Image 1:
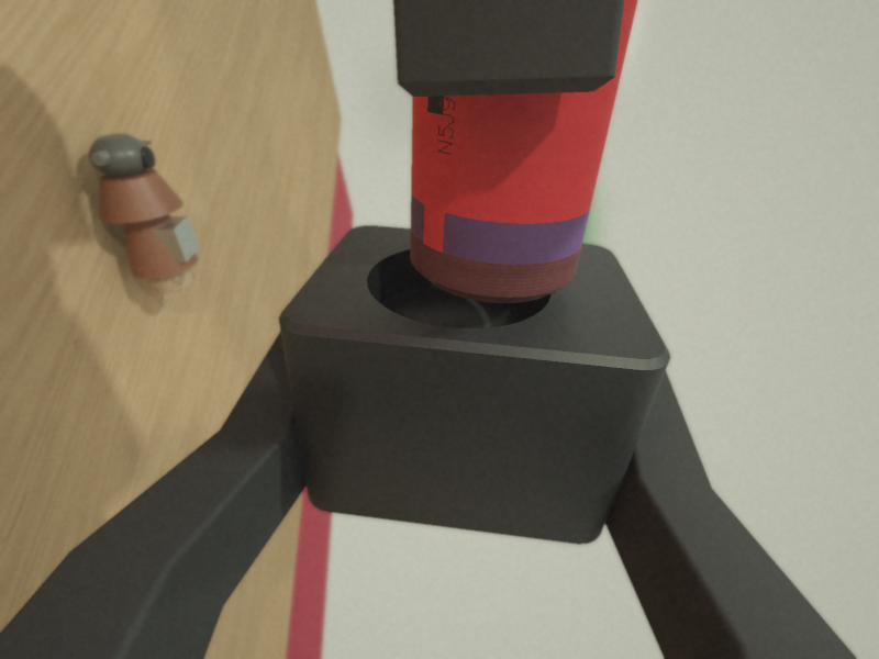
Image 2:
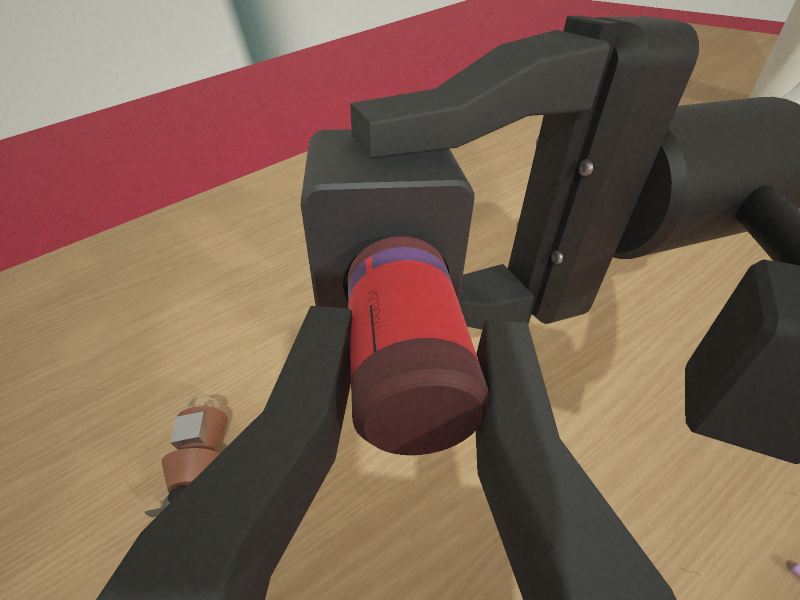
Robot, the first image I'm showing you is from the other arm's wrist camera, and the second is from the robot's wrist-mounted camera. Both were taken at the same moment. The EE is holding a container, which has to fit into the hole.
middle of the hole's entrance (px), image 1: [458, 280]
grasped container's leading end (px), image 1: [490, 270]
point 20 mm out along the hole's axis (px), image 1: [469, 151]
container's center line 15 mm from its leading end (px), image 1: [502, 174]
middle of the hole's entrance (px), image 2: [397, 284]
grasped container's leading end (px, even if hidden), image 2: [396, 274]
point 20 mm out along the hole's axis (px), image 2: [406, 335]
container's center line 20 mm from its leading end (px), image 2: [406, 326]
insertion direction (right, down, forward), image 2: [-0.12, -0.64, 0.76]
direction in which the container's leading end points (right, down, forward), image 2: [-0.11, -0.64, 0.76]
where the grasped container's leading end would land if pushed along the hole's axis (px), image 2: [396, 269]
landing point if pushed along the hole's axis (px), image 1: [489, 281]

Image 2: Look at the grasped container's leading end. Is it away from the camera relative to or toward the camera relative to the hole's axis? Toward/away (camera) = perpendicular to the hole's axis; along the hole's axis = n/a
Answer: toward

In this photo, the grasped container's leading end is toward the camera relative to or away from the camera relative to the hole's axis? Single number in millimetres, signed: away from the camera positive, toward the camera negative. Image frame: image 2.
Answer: -5.0
